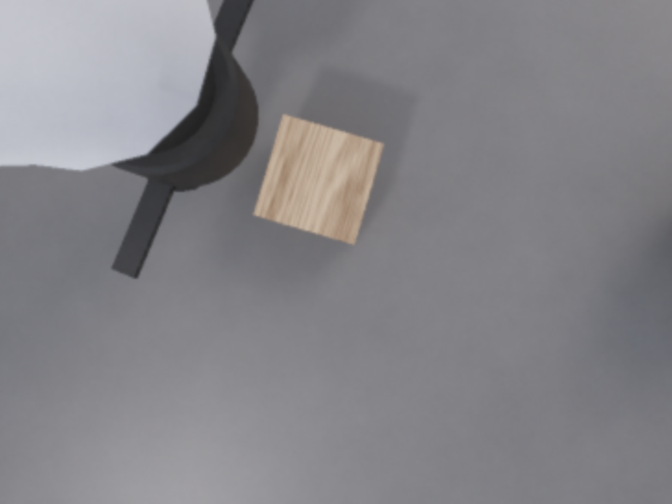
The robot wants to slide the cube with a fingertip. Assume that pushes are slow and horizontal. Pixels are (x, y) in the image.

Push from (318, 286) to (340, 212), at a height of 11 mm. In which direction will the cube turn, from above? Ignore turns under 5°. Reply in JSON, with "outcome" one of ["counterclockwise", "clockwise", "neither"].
{"outcome": "counterclockwise"}
